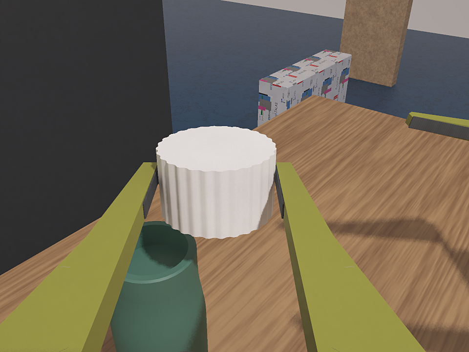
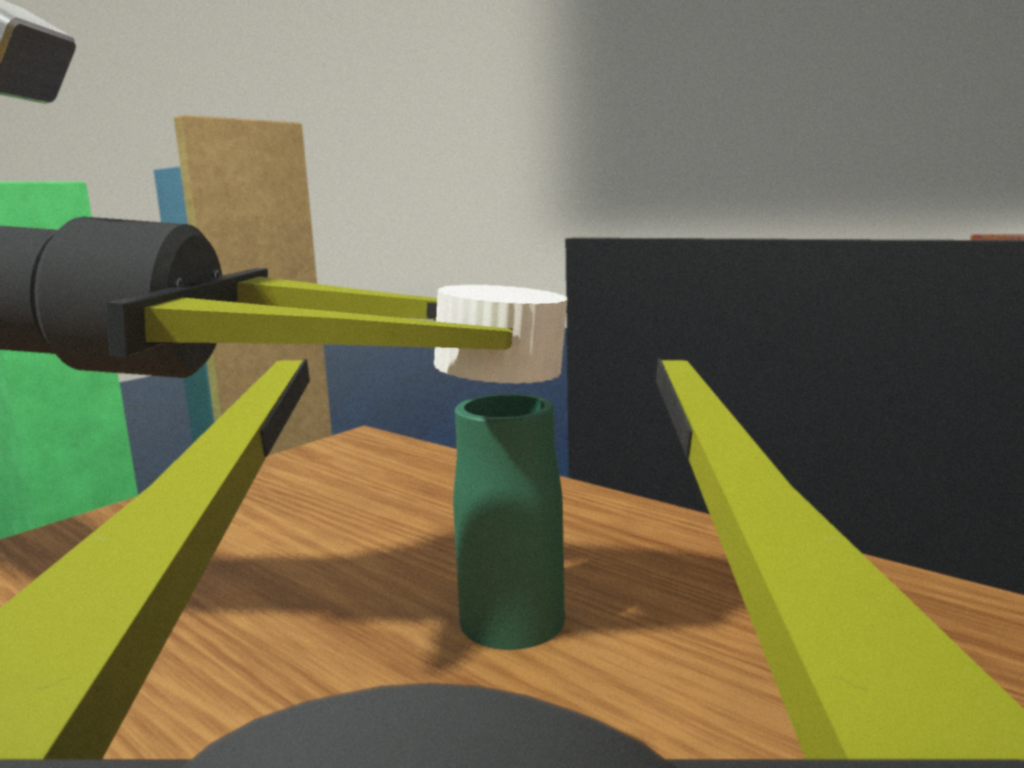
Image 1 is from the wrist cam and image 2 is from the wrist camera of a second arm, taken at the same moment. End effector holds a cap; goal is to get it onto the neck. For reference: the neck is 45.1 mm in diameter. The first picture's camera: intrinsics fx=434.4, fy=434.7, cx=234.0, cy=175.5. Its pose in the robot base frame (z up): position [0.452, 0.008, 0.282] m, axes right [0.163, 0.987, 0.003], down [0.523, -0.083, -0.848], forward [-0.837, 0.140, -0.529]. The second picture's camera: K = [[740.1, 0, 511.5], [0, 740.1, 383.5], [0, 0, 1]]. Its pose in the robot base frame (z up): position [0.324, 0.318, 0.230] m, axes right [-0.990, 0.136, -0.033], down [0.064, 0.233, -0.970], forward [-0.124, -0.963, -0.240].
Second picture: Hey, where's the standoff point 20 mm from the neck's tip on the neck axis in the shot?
[502, 362]
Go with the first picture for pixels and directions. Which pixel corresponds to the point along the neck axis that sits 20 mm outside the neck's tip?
[146, 215]
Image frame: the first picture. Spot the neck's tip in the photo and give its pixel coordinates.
[150, 248]
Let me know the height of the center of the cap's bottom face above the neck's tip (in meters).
0.0252 m
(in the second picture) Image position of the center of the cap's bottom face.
[497, 367]
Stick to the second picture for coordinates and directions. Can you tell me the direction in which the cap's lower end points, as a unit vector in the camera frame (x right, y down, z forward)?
[-0.07, 0.97, 0.24]
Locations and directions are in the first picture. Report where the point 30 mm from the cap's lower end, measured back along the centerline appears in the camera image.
[216, 146]
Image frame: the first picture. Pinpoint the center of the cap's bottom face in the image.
[217, 207]
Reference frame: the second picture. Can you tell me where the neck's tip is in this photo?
[504, 405]
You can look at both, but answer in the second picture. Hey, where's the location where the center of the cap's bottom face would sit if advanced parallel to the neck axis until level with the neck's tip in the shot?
[500, 427]
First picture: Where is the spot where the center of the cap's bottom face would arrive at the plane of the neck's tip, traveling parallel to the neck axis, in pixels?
[218, 249]
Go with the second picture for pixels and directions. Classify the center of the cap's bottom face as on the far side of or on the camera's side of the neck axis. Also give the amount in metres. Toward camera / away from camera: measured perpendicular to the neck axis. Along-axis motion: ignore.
camera's side, 0.0332 m
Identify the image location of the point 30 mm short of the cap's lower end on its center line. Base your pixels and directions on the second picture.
[502, 293]
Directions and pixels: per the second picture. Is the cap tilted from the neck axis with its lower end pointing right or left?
left
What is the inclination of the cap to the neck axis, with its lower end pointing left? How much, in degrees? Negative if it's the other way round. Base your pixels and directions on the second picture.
6
